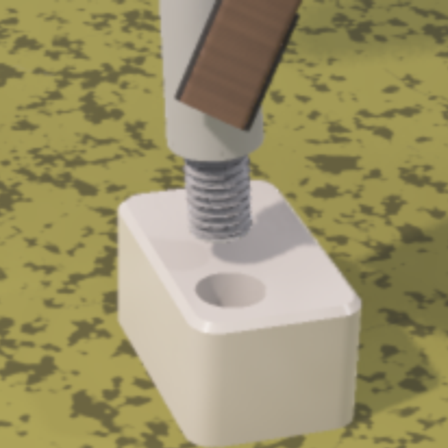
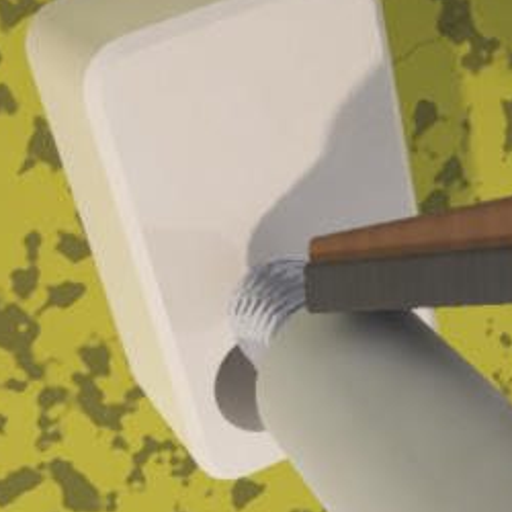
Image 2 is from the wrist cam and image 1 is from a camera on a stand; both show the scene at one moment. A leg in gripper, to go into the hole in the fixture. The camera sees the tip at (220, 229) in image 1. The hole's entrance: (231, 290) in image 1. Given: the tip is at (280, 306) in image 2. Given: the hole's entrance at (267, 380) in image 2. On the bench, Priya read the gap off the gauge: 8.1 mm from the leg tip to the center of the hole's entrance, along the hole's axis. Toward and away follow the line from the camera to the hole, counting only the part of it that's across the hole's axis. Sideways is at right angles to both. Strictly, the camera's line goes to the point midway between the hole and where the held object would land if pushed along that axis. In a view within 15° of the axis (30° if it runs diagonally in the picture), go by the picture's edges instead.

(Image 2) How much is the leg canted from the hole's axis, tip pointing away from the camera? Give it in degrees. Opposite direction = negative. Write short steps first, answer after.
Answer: If it were straight, the leg would be seen about 33° from end-on
It's seen about 30° from end-on
Its tail end leans 33 - 30 = 3° closer to the camera, so its tip points farther from the camera
Answer: +3
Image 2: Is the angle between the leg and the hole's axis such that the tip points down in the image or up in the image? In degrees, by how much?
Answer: 3° up
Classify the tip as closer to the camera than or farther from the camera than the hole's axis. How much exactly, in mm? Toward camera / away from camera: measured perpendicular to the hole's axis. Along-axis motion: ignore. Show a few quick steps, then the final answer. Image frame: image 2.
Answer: Image 2: tip at (280, 306), hole at (267, 380)
Image 1: tip at (220, 229), hole at (231, 290)
Let g be the gap along the axis, d the offset away from image 2's camera, and s the offset downward in image 2
s ≈ -8.9 mm
In image 2 it looks -6.2 mm out along the axis: 0.57 g + 0.82 d + 0.03 s = -6.2
In image 1 it looks 14.5 mm out along the axis: 0.87 g - 0.34 d - 0.35 s = 14.5
Solving: g = 8.1 mm, d = -12.8 mm
Answer: 12.8 mm closer
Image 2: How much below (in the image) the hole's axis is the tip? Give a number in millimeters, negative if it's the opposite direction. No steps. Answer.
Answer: -8.9
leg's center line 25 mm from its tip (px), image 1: (215, 134)
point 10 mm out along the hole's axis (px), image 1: (232, 252)
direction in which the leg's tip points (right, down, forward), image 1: [0.05, 0.80, 0.60]
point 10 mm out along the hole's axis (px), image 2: (295, 409)
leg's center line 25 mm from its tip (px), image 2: (349, 382)
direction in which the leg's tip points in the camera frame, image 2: [-0.29, -0.43, 0.86]
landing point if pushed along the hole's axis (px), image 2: (257, 285)
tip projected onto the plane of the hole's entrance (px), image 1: (219, 258)
